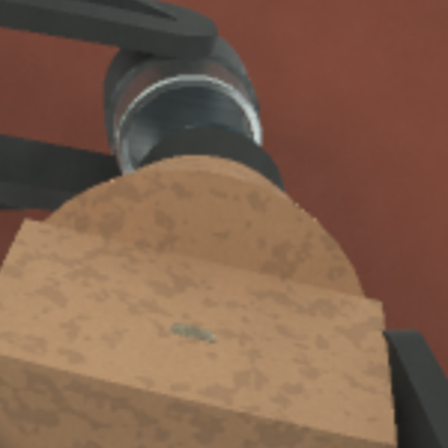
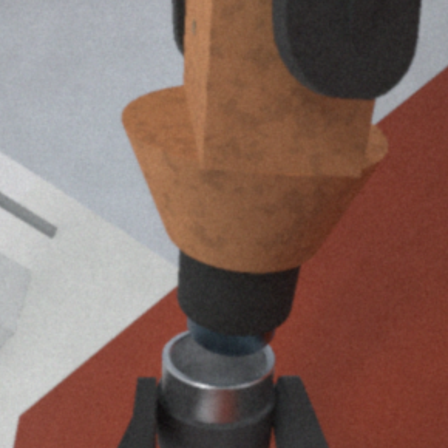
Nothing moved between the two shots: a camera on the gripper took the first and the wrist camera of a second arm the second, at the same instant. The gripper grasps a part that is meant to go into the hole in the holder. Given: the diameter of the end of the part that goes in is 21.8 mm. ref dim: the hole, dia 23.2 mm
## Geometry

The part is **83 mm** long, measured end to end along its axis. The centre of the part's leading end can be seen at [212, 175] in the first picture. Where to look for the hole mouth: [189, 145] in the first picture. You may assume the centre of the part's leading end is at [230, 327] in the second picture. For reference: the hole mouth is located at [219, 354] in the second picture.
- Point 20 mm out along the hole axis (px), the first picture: [202, 195]
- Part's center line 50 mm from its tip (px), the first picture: [186, 325]
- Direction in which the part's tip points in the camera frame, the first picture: [0.20, -0.45, 0.87]
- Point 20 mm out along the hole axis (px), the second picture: [223, 278]
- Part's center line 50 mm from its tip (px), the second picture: [254, 131]
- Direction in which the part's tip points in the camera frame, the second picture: [-0.03, 0.77, 0.63]
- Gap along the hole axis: 4.8 mm
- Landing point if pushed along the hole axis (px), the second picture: [229, 344]
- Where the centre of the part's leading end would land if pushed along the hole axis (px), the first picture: [209, 164]
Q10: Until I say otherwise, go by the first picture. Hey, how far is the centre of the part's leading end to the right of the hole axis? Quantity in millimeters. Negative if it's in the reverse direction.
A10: 2.6
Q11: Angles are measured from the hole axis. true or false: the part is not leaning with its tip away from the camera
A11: false
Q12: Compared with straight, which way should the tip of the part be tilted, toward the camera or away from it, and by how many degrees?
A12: Toward the camera, 3.8°
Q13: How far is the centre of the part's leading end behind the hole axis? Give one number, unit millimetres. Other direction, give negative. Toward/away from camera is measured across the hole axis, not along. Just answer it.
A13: 4.8
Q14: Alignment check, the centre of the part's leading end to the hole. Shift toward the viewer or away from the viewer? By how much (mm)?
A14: Toward, 4.8 mm
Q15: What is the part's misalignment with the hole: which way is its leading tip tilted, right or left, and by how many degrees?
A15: Right, 10.7 degrees
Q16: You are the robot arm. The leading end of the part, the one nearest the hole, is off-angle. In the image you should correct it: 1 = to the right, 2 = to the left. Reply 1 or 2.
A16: 2
